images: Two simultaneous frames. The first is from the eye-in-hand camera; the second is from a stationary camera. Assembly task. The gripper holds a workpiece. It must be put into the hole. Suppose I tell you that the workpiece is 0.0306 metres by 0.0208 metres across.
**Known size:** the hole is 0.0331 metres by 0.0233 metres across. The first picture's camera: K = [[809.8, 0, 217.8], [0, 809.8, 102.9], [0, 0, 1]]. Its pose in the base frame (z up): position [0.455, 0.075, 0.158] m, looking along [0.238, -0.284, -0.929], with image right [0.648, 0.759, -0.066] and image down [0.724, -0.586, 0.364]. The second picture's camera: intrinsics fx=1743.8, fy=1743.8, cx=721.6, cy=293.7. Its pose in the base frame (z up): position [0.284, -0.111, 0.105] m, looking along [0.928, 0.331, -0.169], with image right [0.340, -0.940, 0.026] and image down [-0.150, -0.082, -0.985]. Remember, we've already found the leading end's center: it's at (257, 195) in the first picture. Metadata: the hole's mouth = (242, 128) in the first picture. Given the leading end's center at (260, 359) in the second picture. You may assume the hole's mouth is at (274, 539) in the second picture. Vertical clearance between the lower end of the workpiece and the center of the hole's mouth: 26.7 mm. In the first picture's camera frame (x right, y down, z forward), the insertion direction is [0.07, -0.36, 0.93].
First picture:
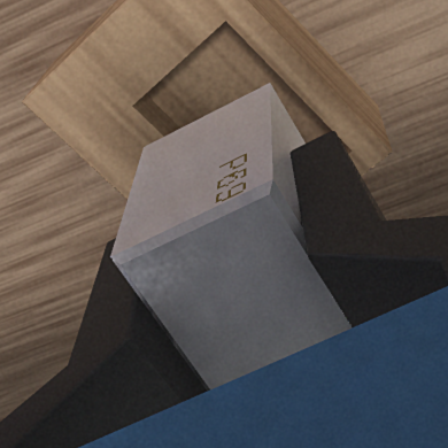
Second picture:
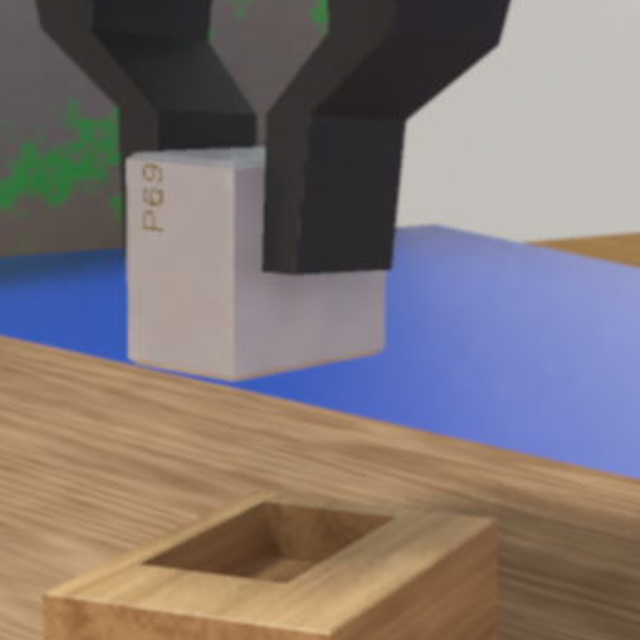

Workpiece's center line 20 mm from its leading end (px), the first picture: (257, 273)
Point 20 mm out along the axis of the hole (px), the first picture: (237, 178)
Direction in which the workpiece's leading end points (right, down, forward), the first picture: [0.05, -0.39, 0.92]
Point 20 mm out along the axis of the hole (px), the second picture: (271, 407)
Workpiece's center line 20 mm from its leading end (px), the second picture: (260, 223)
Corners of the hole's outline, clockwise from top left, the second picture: (138, 564), (263, 501), (396, 517), (285, 583)
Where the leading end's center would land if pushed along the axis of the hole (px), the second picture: (263, 534)
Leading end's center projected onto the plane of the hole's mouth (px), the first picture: (260, 125)
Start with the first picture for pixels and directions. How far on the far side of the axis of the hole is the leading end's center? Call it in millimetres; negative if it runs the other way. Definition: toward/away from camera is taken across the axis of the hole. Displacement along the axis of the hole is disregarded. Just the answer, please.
-1
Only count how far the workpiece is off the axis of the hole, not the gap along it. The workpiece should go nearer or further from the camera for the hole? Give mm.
Further, 1 mm.
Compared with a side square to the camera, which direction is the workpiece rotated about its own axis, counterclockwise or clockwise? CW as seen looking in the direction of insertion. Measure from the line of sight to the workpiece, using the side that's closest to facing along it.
Counterclockwise
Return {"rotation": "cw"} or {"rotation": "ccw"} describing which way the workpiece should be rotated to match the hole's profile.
{"rotation": "ccw"}
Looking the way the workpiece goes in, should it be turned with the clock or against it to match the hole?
Against it
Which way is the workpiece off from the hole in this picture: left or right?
right
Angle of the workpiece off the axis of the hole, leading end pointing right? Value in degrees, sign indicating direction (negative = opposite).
-1
